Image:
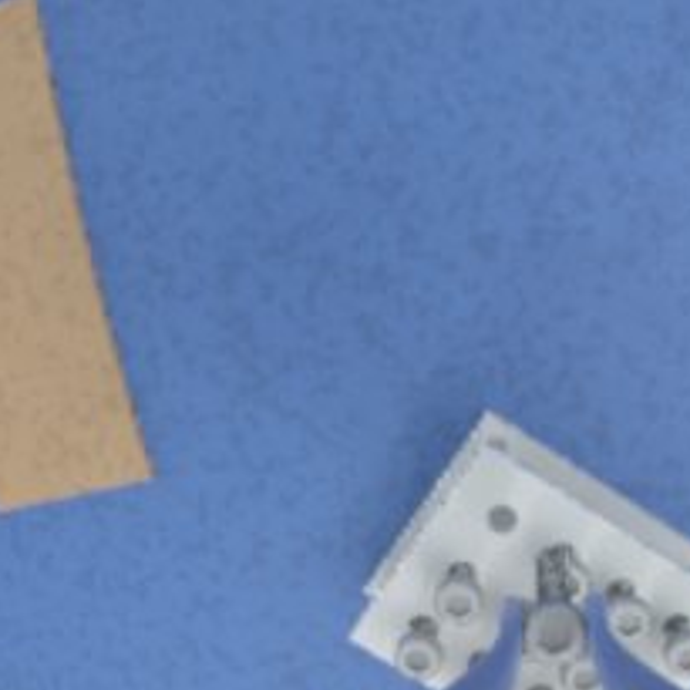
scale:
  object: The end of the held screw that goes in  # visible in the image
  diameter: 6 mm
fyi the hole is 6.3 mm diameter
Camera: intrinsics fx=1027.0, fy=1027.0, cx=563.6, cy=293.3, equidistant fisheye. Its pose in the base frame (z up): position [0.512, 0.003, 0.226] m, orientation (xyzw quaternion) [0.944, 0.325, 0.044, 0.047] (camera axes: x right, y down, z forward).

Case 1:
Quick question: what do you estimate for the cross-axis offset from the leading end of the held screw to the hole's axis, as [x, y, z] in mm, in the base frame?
[-6.6, -6.1, 0.0]
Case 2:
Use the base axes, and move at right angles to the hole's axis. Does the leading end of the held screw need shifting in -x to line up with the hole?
yes
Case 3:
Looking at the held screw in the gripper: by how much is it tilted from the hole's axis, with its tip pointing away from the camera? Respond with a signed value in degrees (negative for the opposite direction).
+6
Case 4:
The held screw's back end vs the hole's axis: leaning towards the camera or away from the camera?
towards
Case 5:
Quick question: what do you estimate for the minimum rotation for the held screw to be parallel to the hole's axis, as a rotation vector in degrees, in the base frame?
[4, 5, 0]
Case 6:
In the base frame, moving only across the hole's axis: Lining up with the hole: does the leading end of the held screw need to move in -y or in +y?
-y
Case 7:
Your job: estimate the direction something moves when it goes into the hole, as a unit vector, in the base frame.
[0.00, 0.00, -1.00]
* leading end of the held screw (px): [551, 561]
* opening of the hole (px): [502, 519]
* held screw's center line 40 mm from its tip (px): [554, 636]
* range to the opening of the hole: 20.8 cm
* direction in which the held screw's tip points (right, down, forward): [-0.02, -0.01, 1.00]
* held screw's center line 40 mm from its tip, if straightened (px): [563, 664]
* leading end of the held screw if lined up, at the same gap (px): [501, 566]
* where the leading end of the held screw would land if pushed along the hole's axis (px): [546, 516]
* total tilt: 7°
